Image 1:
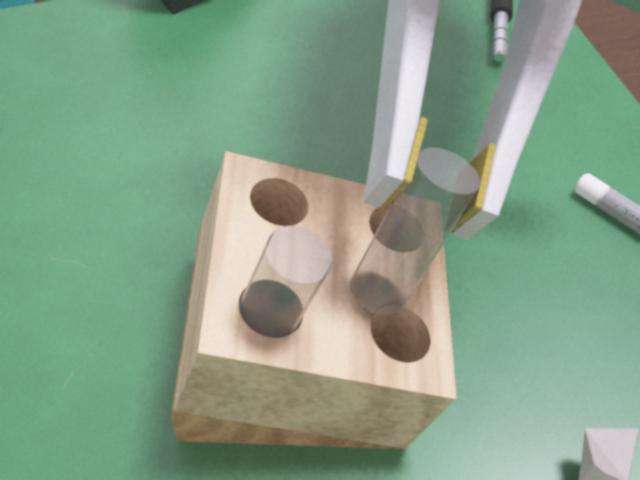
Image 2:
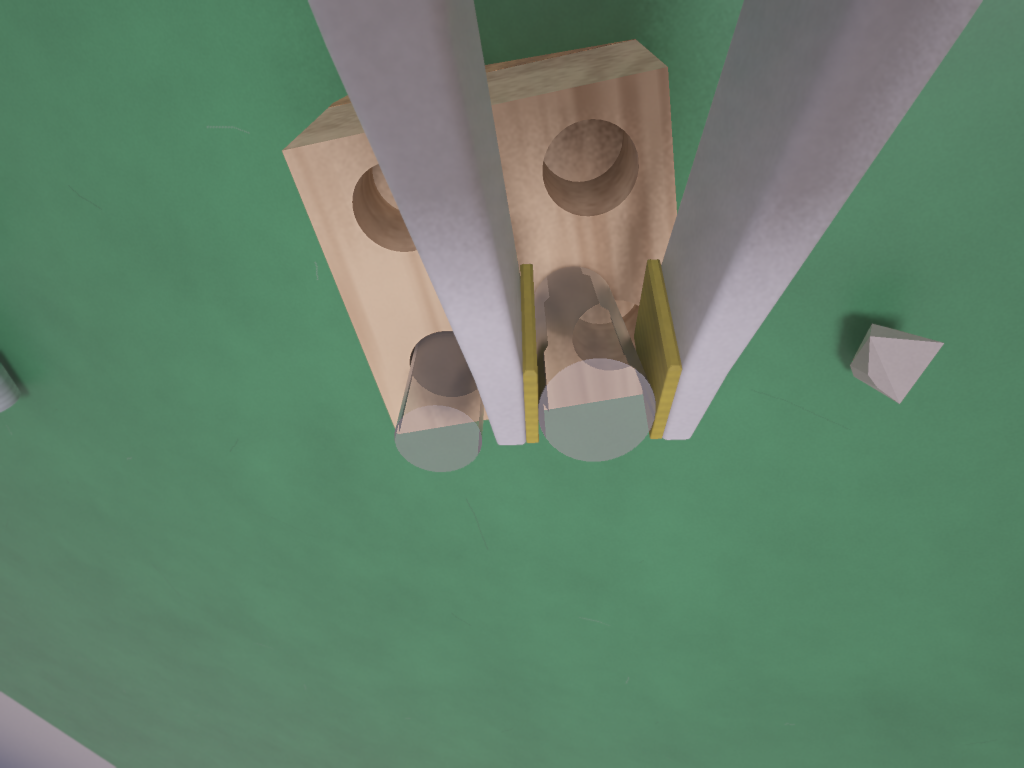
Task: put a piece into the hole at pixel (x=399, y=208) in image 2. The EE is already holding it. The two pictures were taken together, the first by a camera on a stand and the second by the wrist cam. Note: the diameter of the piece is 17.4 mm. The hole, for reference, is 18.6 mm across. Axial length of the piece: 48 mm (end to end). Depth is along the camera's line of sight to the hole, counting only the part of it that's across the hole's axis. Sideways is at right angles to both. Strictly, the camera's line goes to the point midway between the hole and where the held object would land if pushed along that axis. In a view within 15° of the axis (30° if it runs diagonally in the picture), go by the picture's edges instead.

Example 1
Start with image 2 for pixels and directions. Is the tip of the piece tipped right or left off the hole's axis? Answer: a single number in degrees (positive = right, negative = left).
+1
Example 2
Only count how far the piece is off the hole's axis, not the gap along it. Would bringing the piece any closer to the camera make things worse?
No
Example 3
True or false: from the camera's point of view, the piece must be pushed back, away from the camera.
False
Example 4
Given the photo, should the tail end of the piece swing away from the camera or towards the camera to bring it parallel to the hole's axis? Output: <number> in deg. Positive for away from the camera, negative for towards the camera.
+9
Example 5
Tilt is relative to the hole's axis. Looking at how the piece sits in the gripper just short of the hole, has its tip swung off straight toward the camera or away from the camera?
Its tip has swung 9° away from the camera.
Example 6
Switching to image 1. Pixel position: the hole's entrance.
[279, 201]
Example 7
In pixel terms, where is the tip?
[376, 294]
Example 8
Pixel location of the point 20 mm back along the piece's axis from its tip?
[403, 247]
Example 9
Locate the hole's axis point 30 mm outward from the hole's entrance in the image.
[308, 135]
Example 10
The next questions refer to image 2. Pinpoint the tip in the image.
[572, 304]
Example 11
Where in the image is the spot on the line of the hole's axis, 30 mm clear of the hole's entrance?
[371, 274]
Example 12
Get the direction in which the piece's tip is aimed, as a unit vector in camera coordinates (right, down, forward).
[0.00, -0.43, 0.90]
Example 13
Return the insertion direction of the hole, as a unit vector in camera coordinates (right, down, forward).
[-0.01, -0.57, 0.82]
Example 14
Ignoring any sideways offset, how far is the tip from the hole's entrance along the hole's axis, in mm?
1.4 mm
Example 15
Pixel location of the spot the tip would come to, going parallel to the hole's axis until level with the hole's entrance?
[572, 301]
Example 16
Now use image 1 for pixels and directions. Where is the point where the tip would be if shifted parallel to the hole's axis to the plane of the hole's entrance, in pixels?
[374, 296]
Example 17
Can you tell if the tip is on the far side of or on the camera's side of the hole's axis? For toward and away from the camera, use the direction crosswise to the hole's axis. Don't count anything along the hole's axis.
camera's side
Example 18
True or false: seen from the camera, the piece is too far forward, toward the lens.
True
